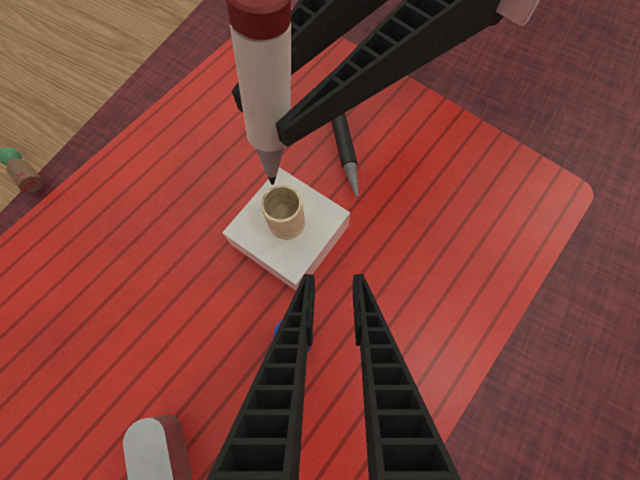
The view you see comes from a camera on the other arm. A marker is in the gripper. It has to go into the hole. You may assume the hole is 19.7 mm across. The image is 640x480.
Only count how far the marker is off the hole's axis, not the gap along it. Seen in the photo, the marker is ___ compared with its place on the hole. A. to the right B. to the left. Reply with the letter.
B
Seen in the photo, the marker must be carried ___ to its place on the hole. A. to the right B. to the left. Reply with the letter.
A
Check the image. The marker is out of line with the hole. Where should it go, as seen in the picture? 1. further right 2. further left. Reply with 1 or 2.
1
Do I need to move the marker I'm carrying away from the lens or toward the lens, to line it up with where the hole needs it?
I need to move it toward the lens.
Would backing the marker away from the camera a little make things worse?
Yes
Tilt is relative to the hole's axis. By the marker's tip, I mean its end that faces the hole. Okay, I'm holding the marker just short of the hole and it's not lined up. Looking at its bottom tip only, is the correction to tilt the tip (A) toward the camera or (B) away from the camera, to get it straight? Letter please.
B
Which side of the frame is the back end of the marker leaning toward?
Right
